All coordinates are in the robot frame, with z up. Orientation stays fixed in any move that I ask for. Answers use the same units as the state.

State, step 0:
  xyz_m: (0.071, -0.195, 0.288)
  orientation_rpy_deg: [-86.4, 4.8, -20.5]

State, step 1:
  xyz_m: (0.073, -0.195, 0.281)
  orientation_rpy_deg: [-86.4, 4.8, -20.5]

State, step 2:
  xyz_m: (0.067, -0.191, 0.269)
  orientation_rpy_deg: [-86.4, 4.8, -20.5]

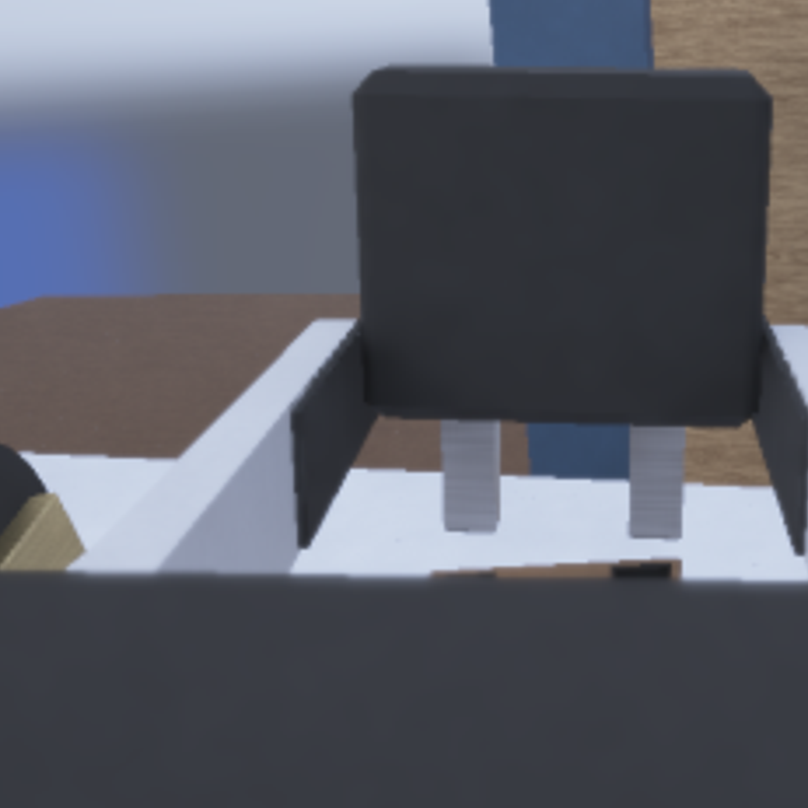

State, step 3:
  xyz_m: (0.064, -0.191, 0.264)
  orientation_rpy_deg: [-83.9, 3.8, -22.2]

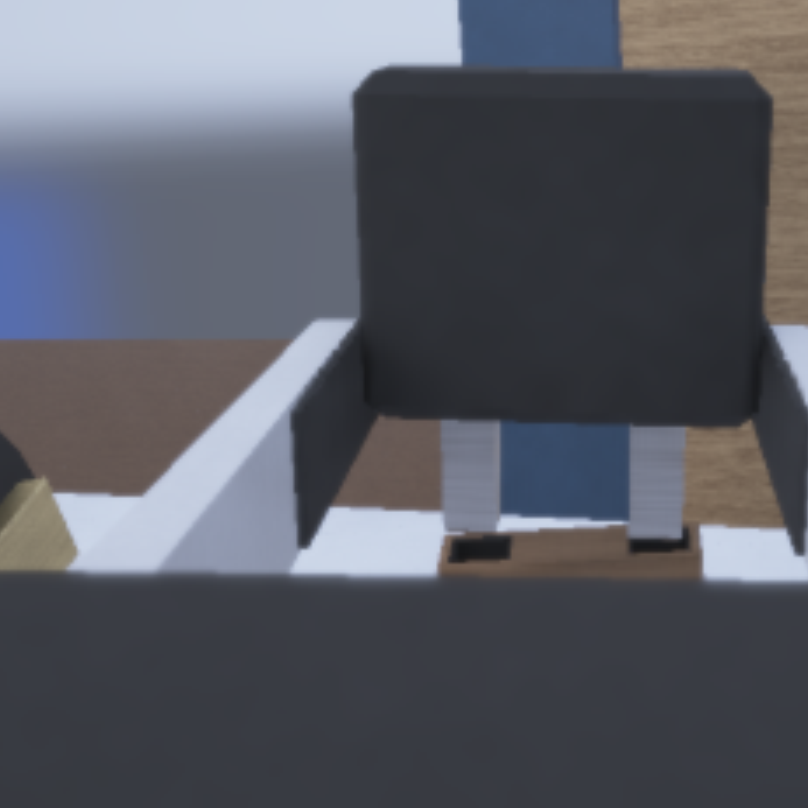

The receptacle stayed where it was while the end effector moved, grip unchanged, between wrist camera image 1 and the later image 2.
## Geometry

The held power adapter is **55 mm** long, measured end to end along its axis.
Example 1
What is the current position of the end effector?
(0.064, -0.191, 0.264)
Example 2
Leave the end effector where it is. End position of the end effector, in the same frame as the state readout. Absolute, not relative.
(0.064, -0.191, 0.264)
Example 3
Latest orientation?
[-83.9, 3.8, -22.2]
